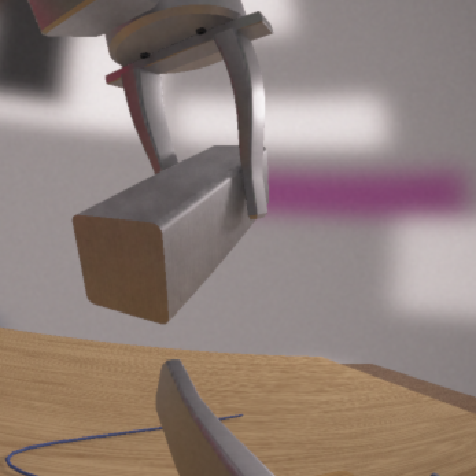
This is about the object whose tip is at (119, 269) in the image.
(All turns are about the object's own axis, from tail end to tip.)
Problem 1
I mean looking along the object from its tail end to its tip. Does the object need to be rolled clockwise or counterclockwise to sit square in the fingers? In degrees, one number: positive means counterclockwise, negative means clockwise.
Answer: -12
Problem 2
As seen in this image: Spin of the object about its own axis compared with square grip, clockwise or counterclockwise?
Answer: clockwise
